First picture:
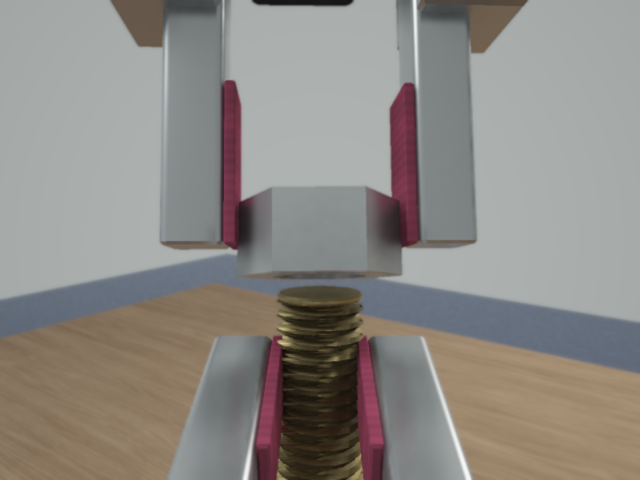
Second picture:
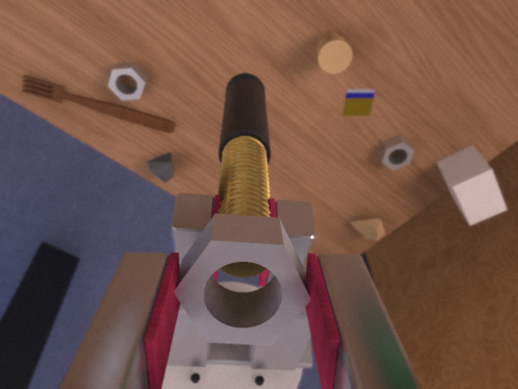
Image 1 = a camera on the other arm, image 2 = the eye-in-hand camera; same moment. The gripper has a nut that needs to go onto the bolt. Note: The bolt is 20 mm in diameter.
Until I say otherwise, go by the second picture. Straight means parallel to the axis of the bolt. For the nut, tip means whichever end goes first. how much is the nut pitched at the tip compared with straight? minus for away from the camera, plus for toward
-11°
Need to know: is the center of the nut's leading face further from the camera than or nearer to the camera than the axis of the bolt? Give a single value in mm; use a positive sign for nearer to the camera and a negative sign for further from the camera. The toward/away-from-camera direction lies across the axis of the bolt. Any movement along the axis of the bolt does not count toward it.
0.0
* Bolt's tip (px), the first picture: [319, 291]
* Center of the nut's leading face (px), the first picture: [319, 276]
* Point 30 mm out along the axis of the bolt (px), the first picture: [319, 156]
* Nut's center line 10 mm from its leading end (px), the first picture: [319, 232]
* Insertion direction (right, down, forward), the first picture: [0.00, 1.00, 0.07]
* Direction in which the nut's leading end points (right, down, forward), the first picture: [0.01, 0.99, -0.12]
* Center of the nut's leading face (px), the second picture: [243, 263]
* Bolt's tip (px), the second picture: [243, 255]
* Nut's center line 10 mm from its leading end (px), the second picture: [243, 281]
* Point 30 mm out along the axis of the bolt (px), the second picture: [242, 333]
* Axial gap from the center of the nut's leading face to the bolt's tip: 3.4 mm
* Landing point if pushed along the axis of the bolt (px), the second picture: [243, 255]
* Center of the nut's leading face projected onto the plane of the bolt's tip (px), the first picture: [319, 291]
